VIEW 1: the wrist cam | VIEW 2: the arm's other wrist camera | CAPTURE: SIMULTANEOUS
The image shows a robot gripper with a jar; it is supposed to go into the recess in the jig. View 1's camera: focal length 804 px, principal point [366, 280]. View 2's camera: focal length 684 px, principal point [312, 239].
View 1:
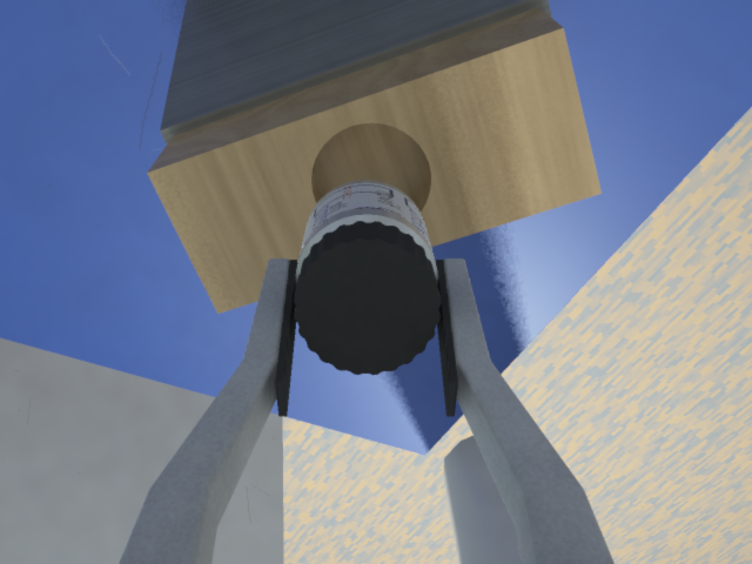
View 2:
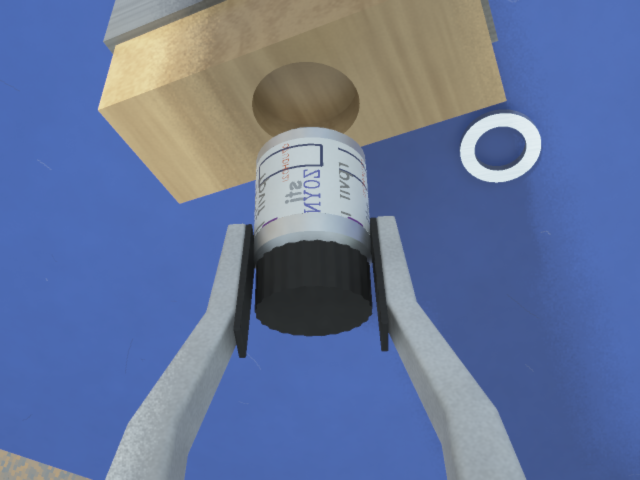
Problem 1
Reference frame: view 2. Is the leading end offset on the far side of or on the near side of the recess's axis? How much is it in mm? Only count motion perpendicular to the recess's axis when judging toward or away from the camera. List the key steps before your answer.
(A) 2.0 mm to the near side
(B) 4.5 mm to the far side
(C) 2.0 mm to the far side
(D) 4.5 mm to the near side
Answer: View 2: leading end at [310, 157], recess at [305, 106]
View 1: leading end at [365, 237], recess at [371, 181]
Let g be the gap along the axis, d the offset away from view 2's camera, and s the offset to the right in view 2
s ≈ 1.2 mm
In view 2 it looks 13.9 mm out along the axis: 0.64 g + 0.76 d = 13.9
In view 1 it looks 13.6 mm out along the axis: 0.35 g - 0.93 d - 0.07 s = 13.6
Solving: g = 27.1 mm, d = -4.5 mm
So: D
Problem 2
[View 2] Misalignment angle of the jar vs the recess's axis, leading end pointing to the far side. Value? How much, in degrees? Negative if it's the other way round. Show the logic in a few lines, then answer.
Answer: Leading end at [310, 157]
30 mm back along its center line: [312, 251]
If it were straight, that would be at [312, 242]
The difference has a component of 9.6 px to the far side
At about 2.46 px/mm, that's 9.6 / 2.46 = 3.9 mm
Its tail end leans asin(3.9 / 30) = 7° that way, so its leading end points to the near side
So: -7
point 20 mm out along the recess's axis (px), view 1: [371, 209]
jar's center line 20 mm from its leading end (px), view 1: [366, 263]
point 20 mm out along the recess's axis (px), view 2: [306, 152]
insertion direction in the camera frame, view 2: [-0.01, -0.78, 0.63]
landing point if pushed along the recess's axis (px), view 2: [309, 94]
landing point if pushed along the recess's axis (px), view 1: [365, 196]
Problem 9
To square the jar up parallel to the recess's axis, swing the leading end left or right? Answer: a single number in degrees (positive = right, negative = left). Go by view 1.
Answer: 0
